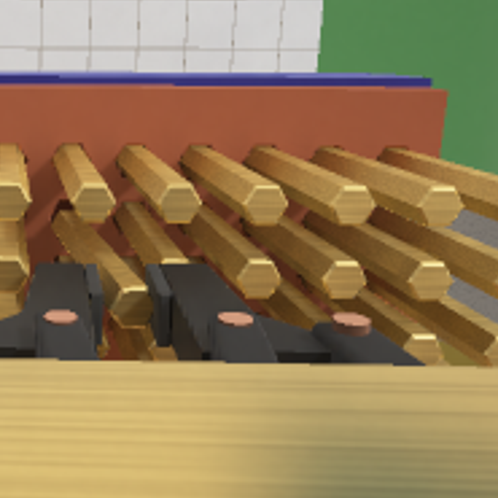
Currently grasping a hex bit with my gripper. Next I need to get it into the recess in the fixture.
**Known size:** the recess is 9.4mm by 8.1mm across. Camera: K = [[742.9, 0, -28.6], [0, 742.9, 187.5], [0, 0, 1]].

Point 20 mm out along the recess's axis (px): [76, 238]
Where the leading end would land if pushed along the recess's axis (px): [65, 220]
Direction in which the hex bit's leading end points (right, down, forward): [-0.07, -0.20, 0.98]
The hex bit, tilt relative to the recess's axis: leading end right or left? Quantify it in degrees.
6 deg left
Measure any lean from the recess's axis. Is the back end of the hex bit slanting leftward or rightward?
It slants rightward.
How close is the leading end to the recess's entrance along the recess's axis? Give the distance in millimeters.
Can't tell exactly from nearly end-on: roughly 0 to 14 mm. A look from the side would help.
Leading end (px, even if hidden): [67, 224]
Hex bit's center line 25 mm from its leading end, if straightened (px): [77, 253]
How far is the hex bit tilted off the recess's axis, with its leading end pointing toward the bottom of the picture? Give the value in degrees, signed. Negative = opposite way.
0
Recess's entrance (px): [68, 217]
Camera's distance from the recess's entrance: 19.0 cm
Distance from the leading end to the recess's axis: 1.2 mm
